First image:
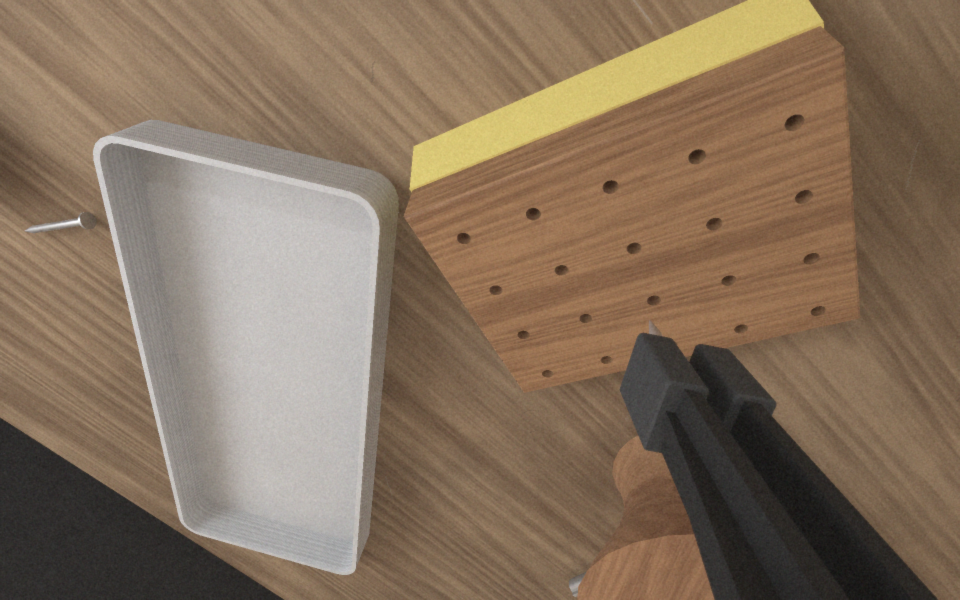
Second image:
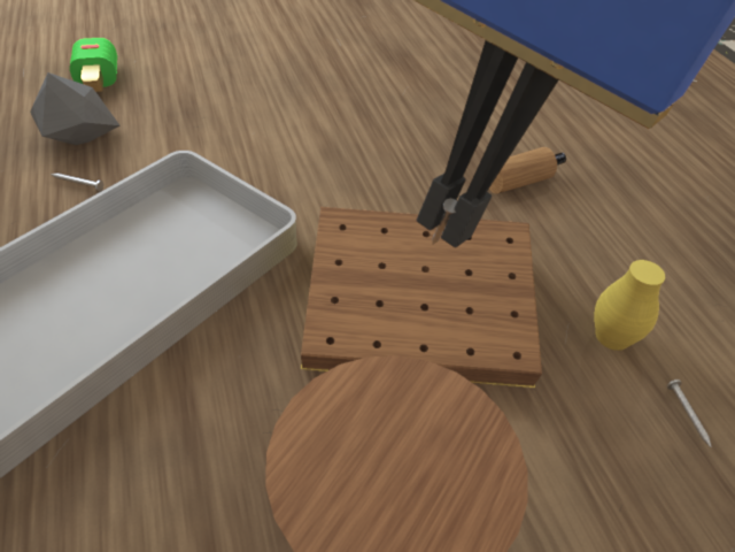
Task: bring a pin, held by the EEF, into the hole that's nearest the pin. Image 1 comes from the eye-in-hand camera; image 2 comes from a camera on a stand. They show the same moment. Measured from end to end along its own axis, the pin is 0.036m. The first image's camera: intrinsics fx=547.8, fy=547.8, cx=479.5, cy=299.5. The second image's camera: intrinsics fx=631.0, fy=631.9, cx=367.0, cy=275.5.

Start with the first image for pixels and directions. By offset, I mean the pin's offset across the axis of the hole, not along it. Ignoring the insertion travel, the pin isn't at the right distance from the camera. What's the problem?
It's too far from the camera.
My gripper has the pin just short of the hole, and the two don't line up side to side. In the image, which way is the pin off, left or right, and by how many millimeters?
Right, 1 mm
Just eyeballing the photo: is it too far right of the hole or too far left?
It's too far right.
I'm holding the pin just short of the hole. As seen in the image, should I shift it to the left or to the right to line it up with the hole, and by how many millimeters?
To the left, 1 mm
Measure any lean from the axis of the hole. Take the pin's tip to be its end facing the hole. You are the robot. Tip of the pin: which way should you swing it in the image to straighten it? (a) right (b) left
a
